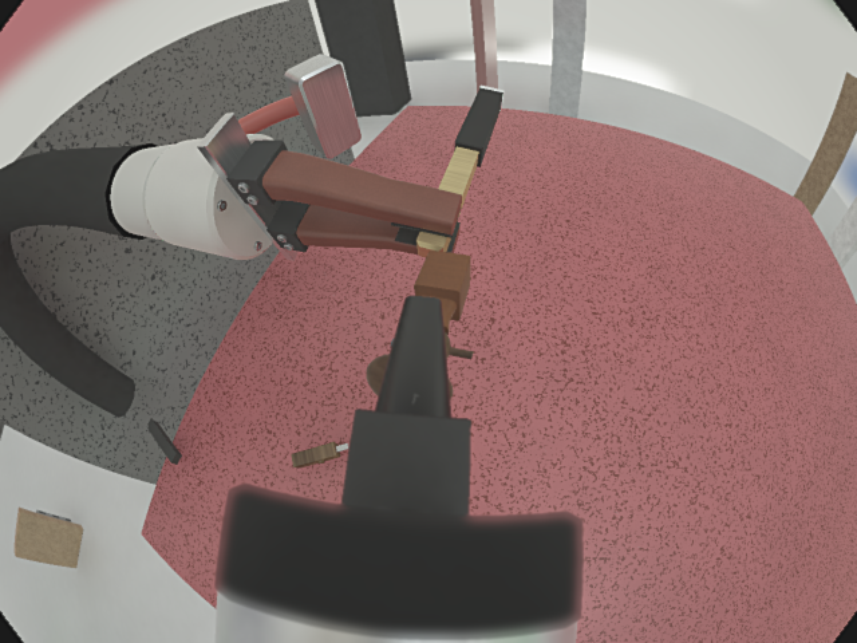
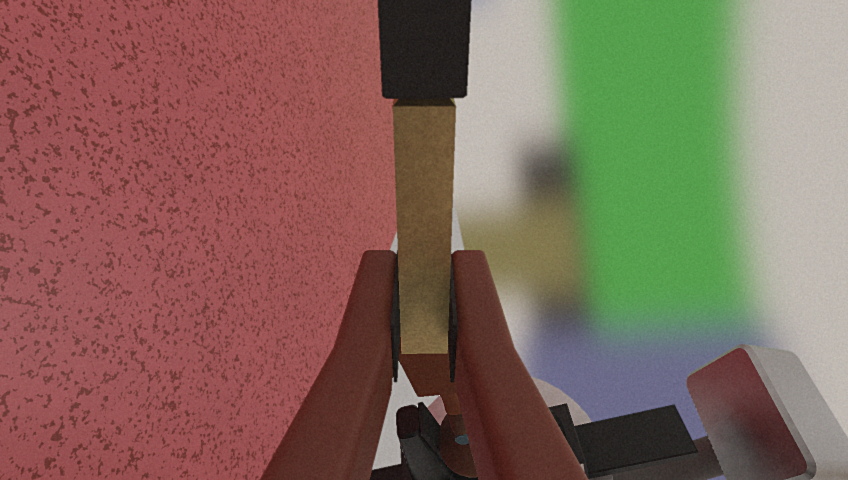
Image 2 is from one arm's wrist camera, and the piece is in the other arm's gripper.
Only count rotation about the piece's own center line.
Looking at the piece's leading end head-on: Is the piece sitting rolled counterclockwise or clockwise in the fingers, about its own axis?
clockwise
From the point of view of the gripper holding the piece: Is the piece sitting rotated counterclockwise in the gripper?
yes
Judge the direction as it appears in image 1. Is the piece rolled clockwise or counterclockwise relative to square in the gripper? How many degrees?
9 degrees counterclockwise
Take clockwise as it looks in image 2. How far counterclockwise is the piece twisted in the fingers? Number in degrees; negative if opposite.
-9
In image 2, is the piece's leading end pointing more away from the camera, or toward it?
toward
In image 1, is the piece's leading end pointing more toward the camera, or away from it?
away
